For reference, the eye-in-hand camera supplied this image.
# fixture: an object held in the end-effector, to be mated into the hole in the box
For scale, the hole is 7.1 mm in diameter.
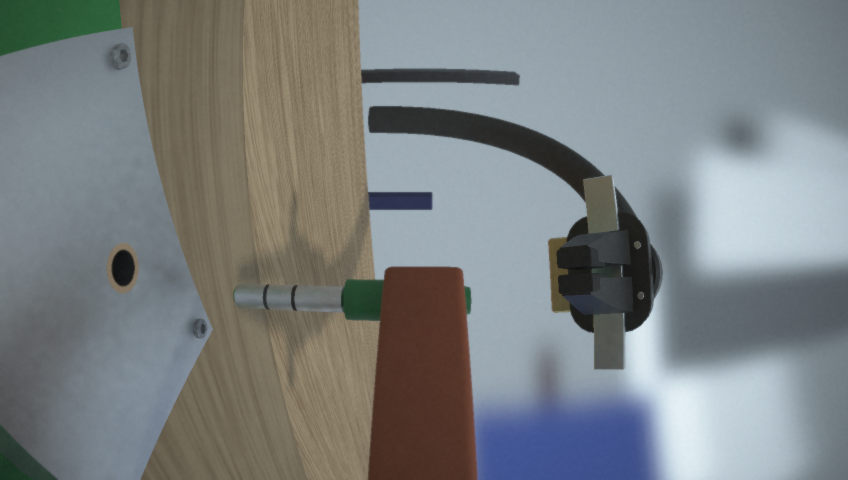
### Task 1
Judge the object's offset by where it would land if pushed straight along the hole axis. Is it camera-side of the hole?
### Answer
No.

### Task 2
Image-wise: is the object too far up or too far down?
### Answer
Too far down
